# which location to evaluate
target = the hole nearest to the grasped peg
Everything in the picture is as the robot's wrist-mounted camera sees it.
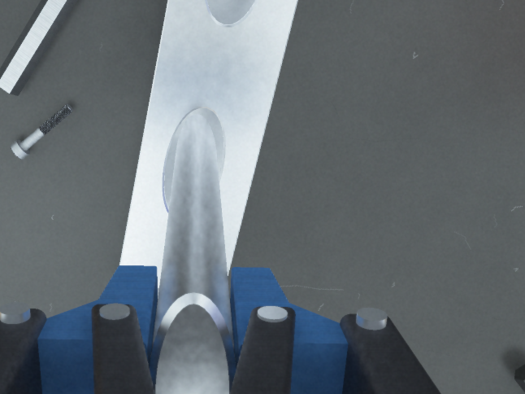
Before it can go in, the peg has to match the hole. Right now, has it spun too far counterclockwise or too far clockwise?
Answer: counterclockwise
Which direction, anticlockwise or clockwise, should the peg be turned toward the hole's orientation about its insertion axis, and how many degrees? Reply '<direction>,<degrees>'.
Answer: clockwise,11
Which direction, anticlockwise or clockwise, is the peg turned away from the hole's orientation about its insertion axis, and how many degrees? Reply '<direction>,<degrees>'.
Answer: anticlockwise,11
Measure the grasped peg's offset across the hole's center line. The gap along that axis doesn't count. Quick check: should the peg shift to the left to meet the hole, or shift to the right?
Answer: It should shift to the left.
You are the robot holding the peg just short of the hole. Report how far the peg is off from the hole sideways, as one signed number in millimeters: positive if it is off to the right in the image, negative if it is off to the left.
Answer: +0.9 mm
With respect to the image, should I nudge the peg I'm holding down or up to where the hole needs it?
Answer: down
